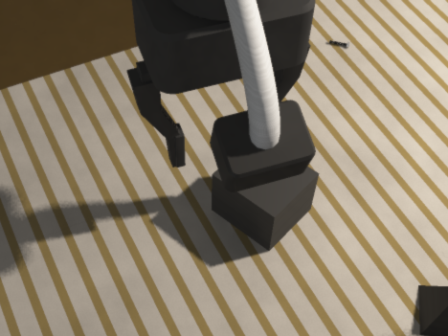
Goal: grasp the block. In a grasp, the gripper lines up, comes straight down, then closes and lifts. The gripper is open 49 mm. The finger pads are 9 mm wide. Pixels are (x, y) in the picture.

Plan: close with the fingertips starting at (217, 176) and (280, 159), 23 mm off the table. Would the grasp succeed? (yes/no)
no
